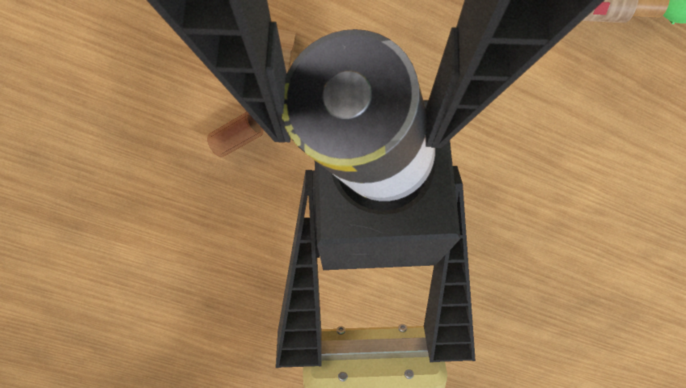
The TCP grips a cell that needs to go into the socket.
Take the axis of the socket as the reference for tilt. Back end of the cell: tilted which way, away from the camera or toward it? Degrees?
Toward the camera, 10.5°
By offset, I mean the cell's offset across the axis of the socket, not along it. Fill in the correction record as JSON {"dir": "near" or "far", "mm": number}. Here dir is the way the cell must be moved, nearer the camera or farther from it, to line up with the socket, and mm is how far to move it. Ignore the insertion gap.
{"dir": "far", "mm": 2.8}
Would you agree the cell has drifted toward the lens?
Yes
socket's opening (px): (382, 164)
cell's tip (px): (385, 152)
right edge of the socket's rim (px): (428, 172)
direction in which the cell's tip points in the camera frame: [0.22, 0.14, 0.97]
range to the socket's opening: 21.0 cm
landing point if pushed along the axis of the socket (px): (381, 171)
